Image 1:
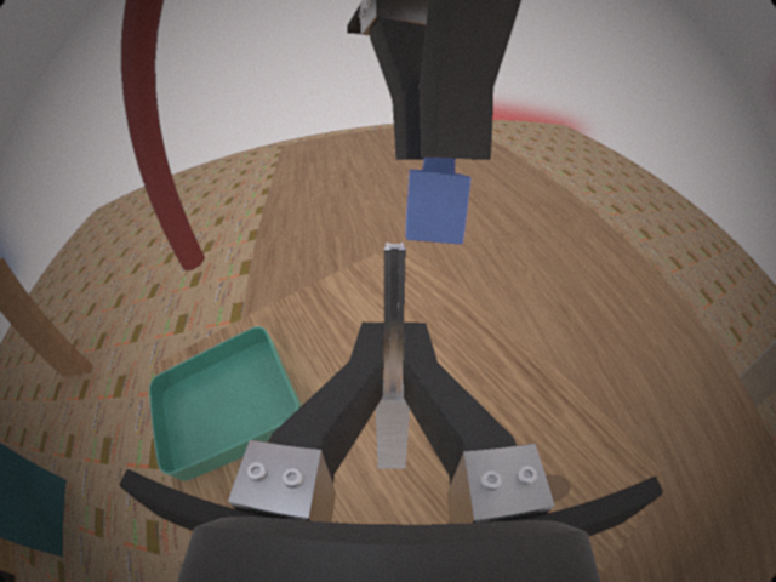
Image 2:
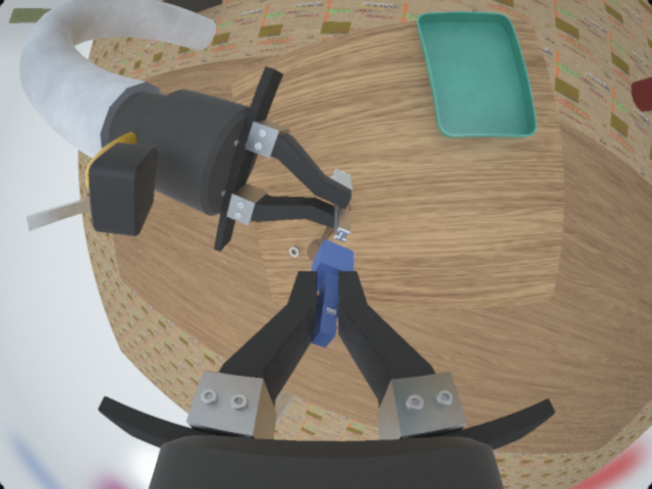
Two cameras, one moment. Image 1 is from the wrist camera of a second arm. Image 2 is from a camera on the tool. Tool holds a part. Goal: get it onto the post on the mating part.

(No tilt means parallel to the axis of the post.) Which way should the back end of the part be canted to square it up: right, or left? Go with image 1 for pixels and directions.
It should be canted left.
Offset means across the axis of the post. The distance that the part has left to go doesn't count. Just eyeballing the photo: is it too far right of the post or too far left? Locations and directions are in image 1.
It's too far right.
